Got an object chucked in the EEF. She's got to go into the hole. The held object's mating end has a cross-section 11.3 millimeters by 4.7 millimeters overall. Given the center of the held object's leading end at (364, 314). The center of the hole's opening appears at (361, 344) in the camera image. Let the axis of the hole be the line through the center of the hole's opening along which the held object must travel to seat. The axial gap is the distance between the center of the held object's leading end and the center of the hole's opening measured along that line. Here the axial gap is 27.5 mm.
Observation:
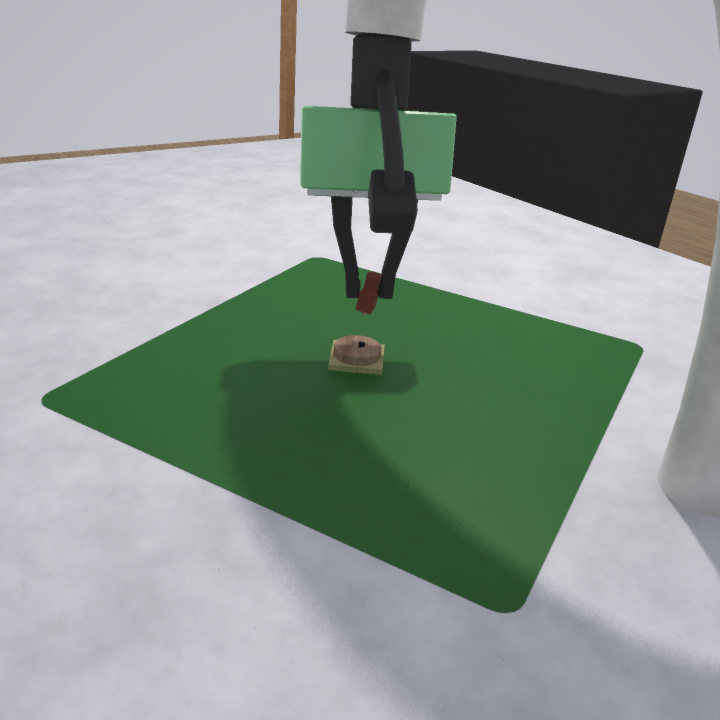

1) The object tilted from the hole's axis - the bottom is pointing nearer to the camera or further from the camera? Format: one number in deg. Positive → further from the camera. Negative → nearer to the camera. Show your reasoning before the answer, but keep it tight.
If it were straight, the object would be seen about 65° from end-on
It's seen about 65° from end-on
Its tail end leans 65 - 65 = 0°
Final answer: 0
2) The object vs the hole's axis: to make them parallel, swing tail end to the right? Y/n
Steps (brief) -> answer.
Bottom at (364, 314)
30 mm back along its center line: (371, 283)
If it were straight, that would be at (366, 283)
The difference has a component of 5.4 px to the right
At about 1.14 px/mm, that's 5.4 / 1.14 = 4.7 mm
Its tail end leans asin(4.7 / 30) = 9° that way, so its bottom points to the left
Final answer: no
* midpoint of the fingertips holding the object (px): (369, 296)
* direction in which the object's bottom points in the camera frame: [-0.23, 0.85, 0.48]
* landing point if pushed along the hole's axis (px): (361, 341)
